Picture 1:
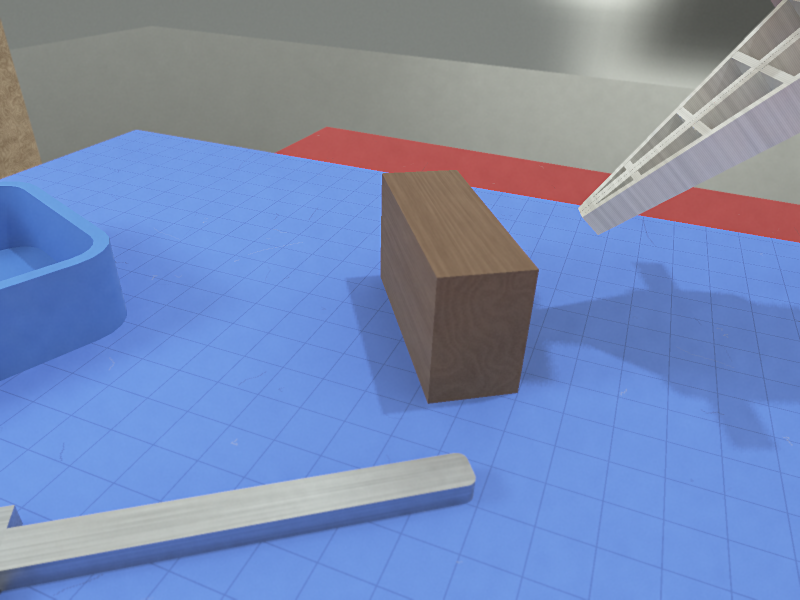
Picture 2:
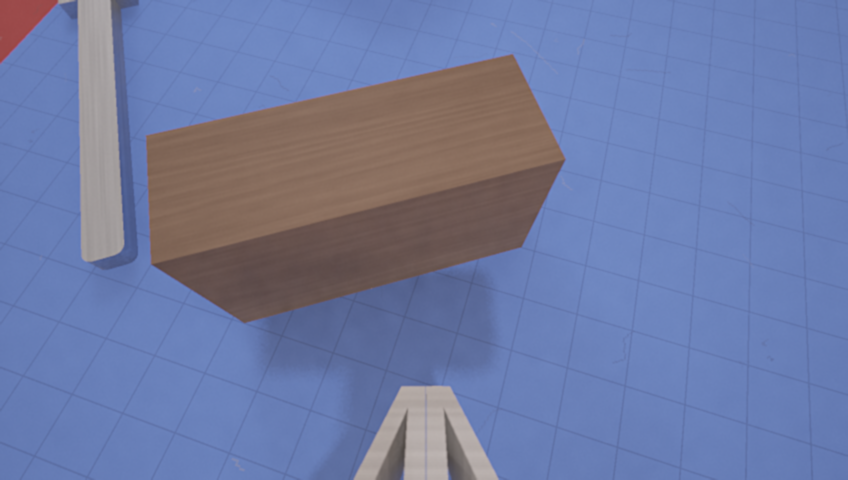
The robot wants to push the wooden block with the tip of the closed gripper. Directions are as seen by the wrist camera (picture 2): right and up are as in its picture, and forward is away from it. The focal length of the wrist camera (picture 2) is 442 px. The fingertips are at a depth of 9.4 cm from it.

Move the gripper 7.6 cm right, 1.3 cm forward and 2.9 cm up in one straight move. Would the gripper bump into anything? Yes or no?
No

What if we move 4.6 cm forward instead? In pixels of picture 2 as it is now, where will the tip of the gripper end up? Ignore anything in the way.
(425, 352)

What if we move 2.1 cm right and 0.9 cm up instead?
(525, 364)

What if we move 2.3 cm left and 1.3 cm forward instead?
(329, 388)

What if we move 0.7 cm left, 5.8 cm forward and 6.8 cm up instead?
(404, 145)

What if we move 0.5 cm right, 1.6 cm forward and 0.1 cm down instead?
(445, 389)

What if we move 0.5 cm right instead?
(448, 409)
